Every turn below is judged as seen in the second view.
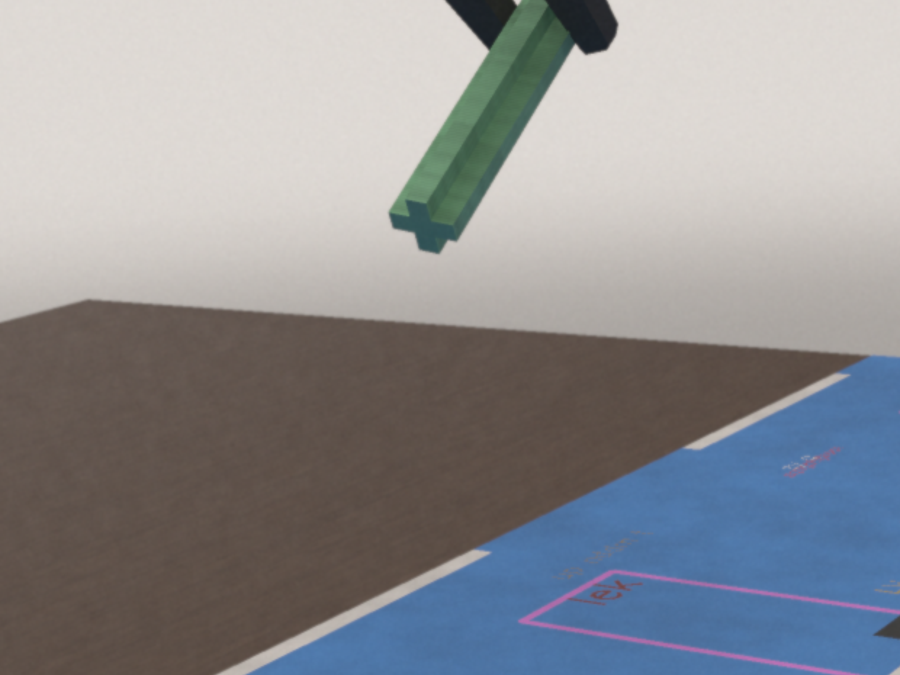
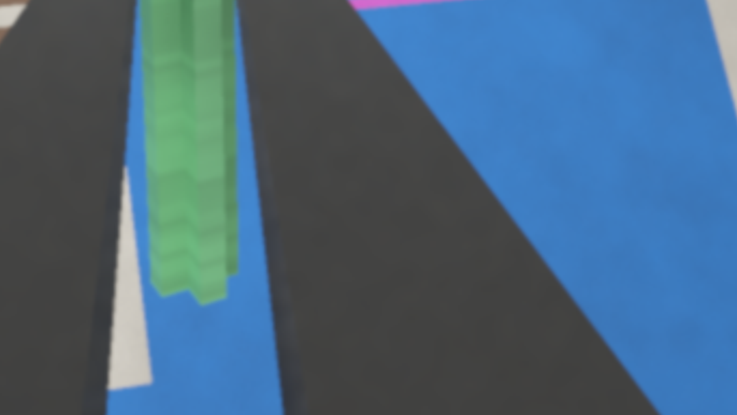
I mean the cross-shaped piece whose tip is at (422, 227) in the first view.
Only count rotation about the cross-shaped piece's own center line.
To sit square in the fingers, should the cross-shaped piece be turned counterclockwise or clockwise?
Clockwise
